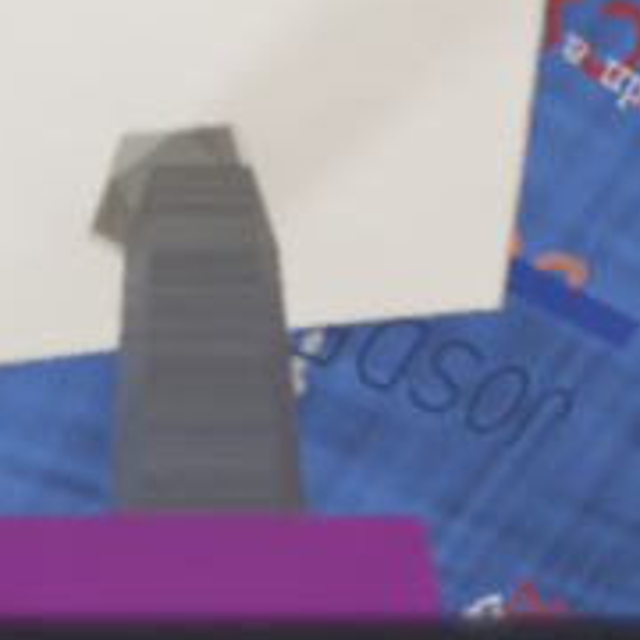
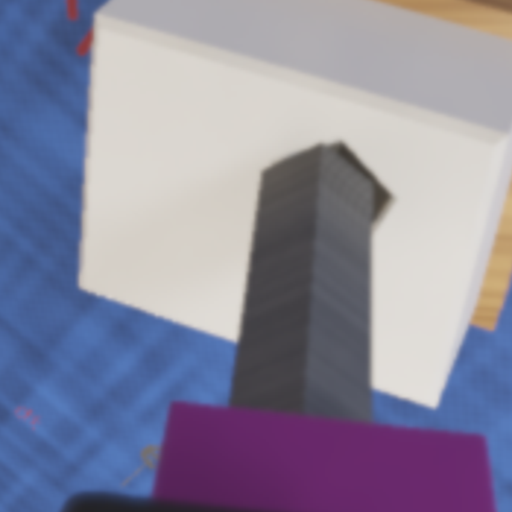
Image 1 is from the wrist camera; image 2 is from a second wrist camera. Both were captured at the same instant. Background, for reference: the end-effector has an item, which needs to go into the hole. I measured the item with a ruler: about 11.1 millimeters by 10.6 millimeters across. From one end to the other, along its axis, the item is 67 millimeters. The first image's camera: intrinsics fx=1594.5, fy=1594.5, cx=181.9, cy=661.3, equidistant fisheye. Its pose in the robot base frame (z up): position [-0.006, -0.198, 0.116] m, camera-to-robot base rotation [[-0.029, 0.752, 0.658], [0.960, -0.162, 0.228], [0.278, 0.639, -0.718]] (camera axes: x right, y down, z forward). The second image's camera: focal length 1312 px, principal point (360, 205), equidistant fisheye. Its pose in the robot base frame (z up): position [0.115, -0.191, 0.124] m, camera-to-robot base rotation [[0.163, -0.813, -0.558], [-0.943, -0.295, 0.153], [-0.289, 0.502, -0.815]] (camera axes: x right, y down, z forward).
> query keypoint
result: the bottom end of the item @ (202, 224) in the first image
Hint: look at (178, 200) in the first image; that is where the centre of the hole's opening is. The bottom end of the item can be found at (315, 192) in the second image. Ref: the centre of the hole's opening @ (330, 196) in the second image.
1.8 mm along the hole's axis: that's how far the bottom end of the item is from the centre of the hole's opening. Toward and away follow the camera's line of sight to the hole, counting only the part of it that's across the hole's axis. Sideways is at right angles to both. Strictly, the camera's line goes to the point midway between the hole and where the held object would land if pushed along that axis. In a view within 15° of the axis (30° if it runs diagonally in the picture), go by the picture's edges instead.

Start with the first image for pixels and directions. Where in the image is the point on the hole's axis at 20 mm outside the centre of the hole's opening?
(269, 334)
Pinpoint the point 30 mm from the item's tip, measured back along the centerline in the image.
(207, 477)
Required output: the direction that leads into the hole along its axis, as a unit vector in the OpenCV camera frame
[-0.28, -0.64, 0.72]
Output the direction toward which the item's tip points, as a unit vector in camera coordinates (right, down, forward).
[0.00, -0.69, 0.73]
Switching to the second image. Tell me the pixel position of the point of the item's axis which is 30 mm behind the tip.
(300, 386)
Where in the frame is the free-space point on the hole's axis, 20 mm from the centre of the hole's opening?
(260, 308)
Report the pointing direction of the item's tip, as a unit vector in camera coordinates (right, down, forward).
[0.01, -0.53, 0.85]
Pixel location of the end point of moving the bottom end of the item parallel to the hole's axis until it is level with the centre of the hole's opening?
(320, 183)
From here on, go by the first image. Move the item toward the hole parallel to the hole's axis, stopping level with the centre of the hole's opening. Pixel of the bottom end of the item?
(195, 214)
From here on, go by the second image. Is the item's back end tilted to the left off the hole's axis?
No
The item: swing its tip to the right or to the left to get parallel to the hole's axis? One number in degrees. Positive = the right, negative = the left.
15
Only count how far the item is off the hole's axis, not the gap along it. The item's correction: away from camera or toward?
Away from the camera.
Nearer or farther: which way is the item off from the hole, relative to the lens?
Nearer
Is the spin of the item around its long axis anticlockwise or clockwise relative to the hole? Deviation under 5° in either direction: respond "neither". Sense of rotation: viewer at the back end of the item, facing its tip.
neither
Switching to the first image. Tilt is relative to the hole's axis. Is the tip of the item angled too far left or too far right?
Too far right
